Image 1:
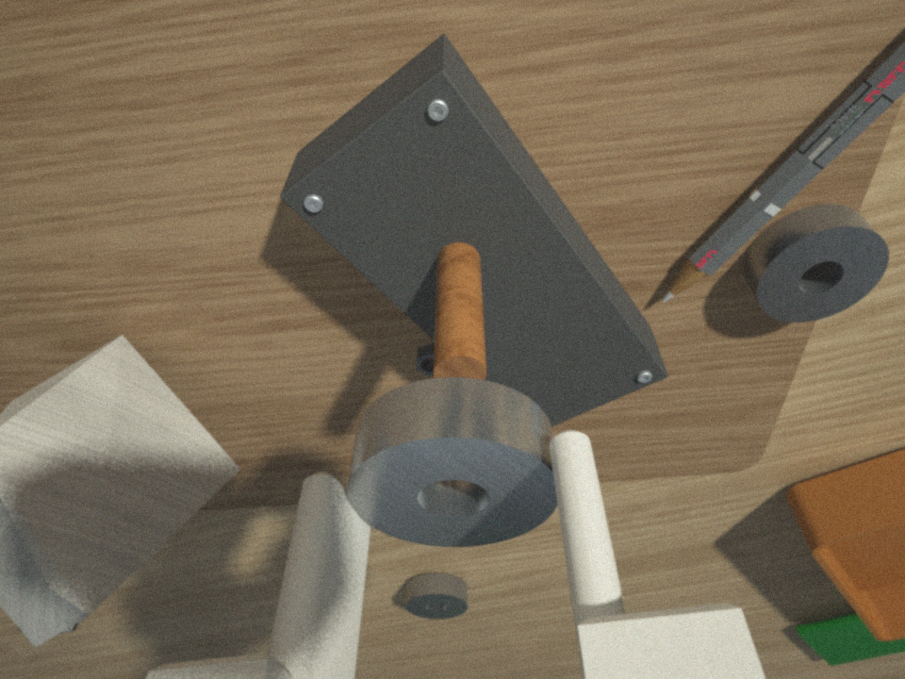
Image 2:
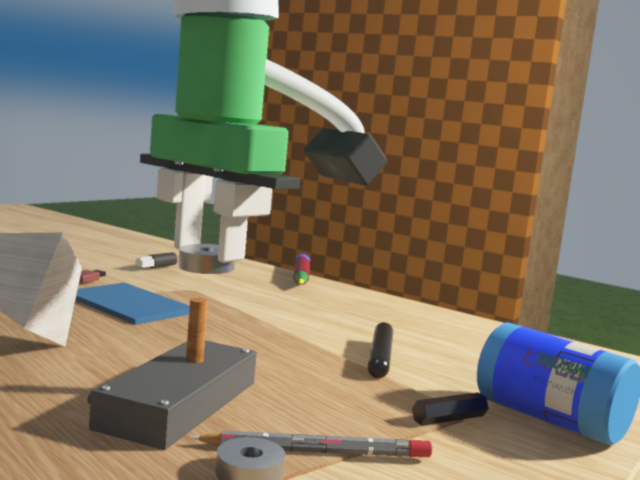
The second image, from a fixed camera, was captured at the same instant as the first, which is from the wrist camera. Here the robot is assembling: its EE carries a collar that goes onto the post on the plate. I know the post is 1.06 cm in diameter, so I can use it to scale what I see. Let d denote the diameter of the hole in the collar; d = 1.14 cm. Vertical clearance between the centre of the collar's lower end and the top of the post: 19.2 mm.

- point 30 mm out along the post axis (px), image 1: (461, 509)
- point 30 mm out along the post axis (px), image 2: (202, 250)
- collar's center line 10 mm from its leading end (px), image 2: (207, 251)
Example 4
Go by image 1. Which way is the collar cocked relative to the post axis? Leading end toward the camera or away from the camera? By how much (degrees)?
toward, 1°
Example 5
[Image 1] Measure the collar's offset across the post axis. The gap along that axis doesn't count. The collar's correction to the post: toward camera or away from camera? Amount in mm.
Away from camera, 4.3 mm.
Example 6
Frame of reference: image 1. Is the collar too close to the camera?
Yes.
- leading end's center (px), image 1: (454, 440)
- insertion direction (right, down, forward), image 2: [-0.10, 0.98, 0.17]
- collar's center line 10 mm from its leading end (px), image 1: (453, 492)
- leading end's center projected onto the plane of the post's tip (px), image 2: (204, 298)
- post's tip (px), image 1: (460, 374)
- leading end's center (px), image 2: (206, 267)
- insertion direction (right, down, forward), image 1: [0.00, -0.69, 0.72]
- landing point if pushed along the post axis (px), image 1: (453, 359)
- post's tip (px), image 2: (198, 299)
